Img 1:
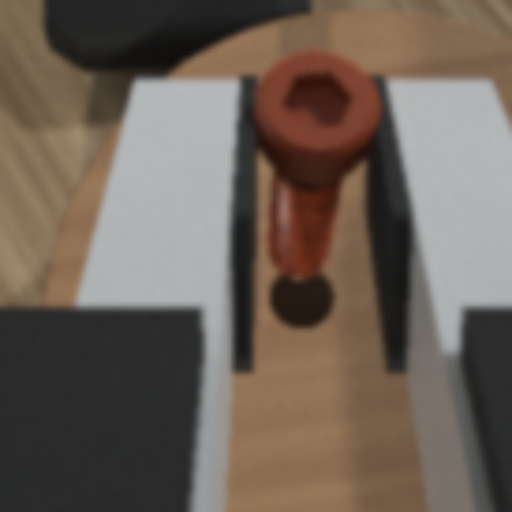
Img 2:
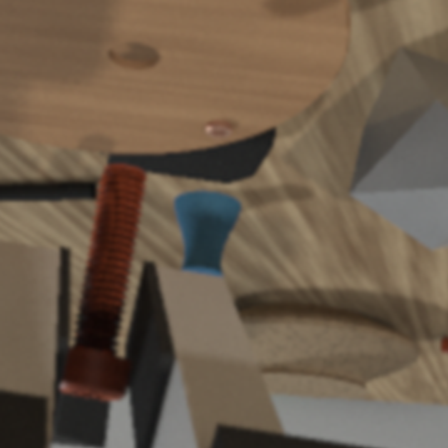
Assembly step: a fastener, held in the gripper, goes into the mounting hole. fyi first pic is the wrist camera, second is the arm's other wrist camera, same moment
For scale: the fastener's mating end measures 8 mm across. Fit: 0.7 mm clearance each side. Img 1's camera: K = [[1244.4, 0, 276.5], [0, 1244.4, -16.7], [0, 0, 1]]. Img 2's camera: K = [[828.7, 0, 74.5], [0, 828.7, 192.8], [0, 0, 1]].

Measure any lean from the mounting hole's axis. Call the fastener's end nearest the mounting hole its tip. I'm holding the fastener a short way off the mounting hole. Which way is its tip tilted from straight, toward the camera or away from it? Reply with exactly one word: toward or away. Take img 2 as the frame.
toward
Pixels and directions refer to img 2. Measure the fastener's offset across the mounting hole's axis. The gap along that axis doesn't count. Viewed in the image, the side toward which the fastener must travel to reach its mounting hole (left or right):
Left
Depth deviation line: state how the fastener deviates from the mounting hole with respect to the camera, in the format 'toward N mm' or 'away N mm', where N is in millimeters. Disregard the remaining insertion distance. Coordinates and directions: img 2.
toward 1.1 mm
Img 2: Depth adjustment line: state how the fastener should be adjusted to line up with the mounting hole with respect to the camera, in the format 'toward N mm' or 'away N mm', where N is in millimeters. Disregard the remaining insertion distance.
away 1.1 mm
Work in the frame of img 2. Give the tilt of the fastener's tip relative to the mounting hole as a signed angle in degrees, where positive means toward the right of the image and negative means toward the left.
+3°
